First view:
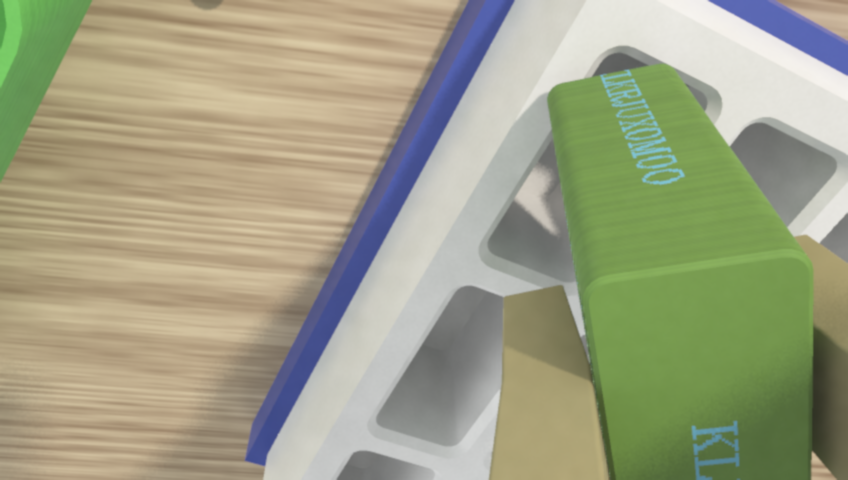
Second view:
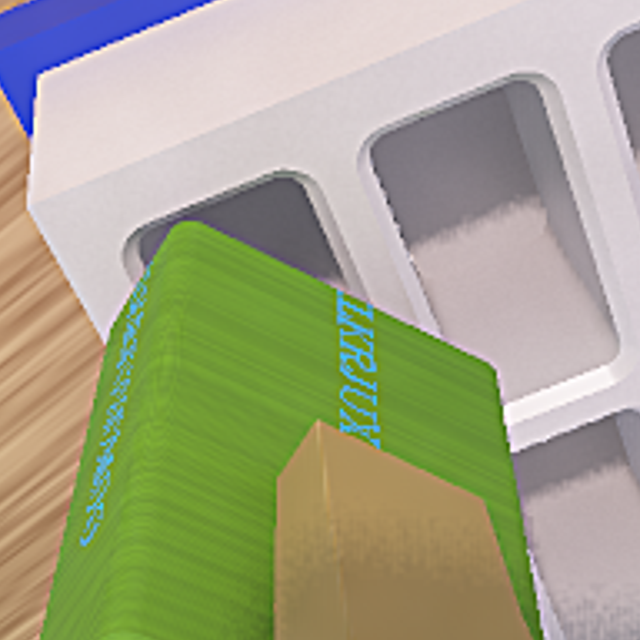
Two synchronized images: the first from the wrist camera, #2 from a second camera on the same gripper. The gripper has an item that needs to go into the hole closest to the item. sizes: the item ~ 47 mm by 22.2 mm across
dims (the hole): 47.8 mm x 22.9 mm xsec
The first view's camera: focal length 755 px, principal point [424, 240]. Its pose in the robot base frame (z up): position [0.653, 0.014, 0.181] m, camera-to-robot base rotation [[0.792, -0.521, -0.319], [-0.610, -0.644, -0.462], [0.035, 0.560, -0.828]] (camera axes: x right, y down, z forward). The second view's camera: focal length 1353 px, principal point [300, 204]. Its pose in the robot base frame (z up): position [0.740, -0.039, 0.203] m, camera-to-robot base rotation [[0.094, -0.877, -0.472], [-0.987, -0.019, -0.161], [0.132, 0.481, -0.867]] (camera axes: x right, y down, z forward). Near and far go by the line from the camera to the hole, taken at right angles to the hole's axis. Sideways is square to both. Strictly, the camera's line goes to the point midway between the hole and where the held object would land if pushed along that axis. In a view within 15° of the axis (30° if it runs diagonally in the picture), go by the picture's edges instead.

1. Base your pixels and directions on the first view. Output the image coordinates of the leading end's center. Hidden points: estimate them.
[623, 194]
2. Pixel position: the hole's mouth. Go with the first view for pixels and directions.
[593, 183]
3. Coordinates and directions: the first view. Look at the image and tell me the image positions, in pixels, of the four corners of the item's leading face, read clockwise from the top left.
[548, 87], [672, 63], [690, 288], [582, 303]
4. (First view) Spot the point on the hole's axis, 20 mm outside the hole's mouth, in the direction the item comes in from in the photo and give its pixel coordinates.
[619, 242]
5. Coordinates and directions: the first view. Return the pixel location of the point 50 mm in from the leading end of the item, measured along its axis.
[680, 362]
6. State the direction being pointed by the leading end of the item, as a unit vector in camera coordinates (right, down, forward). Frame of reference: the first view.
[0.08, -0.48, 0.87]
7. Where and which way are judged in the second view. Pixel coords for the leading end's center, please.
[304, 354]
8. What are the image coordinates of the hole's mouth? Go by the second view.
[283, 353]
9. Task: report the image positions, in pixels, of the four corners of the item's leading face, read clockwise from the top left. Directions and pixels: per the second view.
[183, 216], [499, 370], [412, 476], [108, 338]
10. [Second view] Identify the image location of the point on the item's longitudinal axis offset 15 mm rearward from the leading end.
[303, 430]
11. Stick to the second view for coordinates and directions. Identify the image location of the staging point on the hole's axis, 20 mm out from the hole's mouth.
[303, 449]
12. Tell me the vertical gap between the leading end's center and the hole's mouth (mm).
5.8 mm
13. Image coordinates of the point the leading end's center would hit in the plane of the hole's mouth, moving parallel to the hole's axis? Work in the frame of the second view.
[298, 328]
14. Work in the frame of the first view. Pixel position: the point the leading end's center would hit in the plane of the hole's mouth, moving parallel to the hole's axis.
[615, 178]
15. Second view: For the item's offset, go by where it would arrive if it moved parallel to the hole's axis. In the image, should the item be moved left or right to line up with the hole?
Left
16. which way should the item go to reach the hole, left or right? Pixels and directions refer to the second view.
left
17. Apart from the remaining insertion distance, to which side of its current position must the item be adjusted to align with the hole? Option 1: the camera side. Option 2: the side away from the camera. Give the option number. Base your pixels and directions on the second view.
2
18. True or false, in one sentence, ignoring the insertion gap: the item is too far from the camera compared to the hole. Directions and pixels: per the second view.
False, it is not too far from the camera.
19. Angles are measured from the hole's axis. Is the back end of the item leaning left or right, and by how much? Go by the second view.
Left, 9°
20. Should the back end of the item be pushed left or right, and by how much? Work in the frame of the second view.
Right, 9°
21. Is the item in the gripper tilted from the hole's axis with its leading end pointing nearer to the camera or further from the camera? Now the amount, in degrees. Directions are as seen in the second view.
0 deg
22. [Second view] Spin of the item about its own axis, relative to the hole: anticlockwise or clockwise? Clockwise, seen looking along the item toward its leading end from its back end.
anticlockwise
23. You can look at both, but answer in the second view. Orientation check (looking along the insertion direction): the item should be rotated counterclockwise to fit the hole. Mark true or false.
False
